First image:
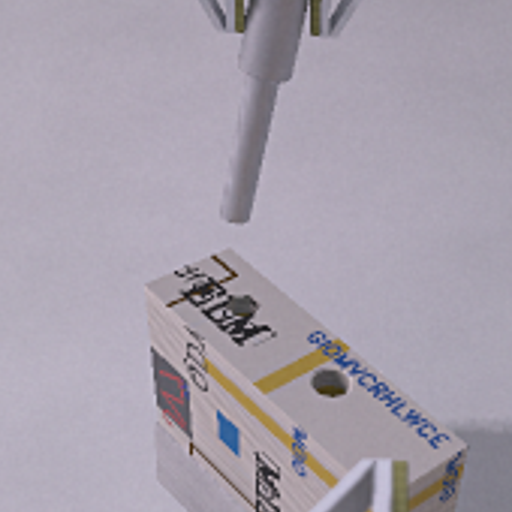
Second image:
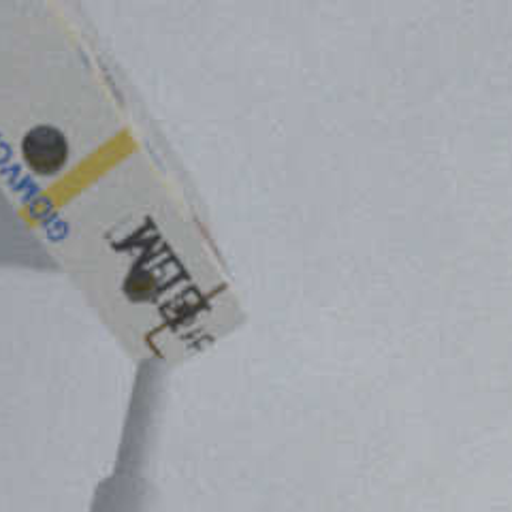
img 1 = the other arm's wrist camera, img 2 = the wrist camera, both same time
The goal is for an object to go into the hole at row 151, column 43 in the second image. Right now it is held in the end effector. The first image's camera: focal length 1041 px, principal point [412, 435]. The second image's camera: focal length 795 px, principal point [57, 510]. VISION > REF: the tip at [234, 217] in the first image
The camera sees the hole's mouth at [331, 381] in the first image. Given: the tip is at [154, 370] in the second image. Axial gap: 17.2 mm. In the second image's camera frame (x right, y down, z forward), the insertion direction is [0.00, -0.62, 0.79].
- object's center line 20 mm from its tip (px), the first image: [252, 129]
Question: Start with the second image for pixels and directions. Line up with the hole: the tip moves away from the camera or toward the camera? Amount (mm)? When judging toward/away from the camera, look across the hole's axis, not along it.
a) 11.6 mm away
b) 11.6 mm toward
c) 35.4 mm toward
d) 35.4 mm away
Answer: c
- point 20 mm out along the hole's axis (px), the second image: [41, 185]
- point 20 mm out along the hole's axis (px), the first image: [336, 307]
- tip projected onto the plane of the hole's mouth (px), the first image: [235, 280]
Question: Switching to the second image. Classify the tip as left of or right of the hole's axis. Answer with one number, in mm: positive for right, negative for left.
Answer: 15.0
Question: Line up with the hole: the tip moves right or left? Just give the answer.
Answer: left
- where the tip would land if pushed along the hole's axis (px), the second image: [146, 328]
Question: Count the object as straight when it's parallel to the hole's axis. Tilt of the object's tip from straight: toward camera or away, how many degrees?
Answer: Toward, 8°
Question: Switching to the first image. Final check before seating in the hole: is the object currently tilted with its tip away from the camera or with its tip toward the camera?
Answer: It is tilted with its tip 10° toward the camera.
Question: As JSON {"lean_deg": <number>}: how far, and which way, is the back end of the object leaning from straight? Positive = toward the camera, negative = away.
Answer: {"lean_deg": -10}
